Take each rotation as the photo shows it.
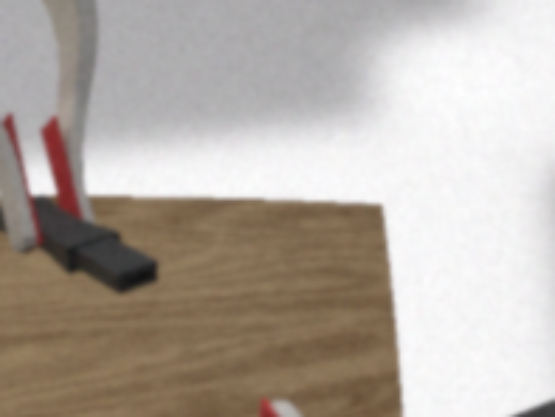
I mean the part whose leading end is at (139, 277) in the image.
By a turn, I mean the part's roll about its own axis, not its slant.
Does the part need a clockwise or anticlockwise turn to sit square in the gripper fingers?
clockwise
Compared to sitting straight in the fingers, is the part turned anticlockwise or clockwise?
anticlockwise
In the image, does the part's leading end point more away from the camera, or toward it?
toward
